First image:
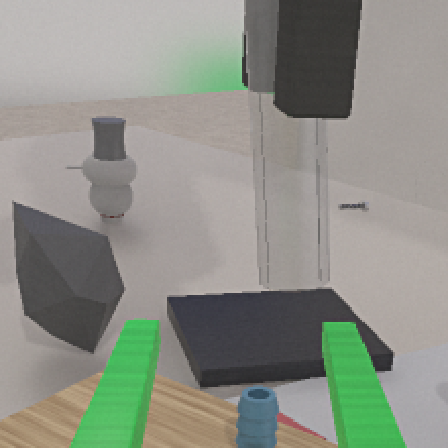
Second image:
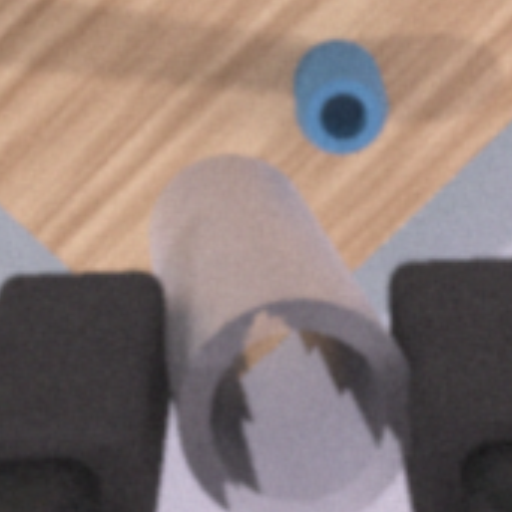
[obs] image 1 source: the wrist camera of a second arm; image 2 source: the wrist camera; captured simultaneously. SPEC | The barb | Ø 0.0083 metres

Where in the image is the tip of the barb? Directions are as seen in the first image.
[259, 394]
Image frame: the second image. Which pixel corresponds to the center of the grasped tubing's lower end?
[230, 234]
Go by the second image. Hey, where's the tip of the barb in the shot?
[343, 116]
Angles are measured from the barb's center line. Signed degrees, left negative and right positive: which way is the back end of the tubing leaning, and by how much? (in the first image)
-6.1°
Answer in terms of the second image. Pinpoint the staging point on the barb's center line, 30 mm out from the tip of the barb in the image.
[360, 210]
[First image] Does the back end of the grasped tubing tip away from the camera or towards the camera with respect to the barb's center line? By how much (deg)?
4.0 degrees away
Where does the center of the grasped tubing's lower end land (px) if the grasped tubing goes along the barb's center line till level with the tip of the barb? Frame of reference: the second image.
[235, 148]
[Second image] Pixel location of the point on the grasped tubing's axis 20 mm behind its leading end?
[253, 297]
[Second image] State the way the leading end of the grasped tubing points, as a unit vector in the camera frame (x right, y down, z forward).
[-0.15, -0.27, 0.95]
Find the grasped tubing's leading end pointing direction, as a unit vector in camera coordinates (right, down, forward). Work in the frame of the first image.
[0.04, 0.92, 0.39]
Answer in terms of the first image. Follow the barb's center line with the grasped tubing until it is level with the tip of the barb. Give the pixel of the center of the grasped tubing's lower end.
[283, 418]
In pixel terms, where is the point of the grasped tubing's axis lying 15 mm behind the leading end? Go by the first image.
[291, 190]
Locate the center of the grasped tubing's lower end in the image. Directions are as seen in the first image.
[294, 281]
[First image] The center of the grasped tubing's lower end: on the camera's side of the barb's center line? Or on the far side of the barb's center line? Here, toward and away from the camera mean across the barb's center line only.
Camera's side
